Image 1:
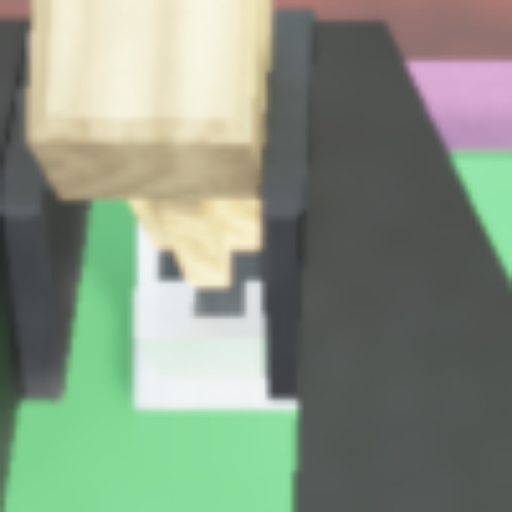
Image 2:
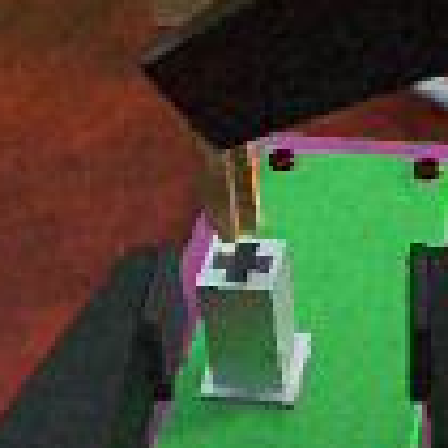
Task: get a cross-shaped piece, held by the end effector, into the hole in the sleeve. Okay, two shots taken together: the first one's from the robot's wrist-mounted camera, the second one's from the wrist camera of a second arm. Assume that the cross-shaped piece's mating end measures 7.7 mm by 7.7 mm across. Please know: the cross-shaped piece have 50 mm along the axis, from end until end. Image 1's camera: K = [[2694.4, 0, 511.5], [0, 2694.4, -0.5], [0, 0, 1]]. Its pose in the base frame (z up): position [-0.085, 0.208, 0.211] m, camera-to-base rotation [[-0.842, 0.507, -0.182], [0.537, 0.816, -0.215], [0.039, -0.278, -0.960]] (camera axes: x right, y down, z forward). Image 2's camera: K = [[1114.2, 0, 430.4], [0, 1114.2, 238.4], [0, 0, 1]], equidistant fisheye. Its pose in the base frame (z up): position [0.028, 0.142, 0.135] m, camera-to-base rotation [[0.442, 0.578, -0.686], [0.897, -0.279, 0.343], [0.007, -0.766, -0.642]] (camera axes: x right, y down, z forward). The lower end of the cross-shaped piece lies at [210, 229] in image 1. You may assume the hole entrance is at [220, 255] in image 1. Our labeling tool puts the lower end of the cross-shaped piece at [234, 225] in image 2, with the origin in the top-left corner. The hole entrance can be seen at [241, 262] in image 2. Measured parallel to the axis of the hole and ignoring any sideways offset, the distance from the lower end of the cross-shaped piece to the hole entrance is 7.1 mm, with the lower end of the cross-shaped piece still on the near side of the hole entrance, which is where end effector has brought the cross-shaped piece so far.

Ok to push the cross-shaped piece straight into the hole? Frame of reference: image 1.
Yes. It's lined up and straight, so slide it straight in.
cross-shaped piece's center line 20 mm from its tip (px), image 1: [187, 163]
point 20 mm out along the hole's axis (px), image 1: [199, 194]
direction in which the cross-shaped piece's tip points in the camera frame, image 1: [-0.04, 0.28, 0.96]
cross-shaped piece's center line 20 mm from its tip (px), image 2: [218, 107]
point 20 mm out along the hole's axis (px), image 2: [227, 150]
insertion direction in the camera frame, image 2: [-0.01, 0.77, 0.64]
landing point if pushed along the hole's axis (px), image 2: [239, 263]
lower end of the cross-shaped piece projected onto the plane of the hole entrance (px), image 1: [218, 250]
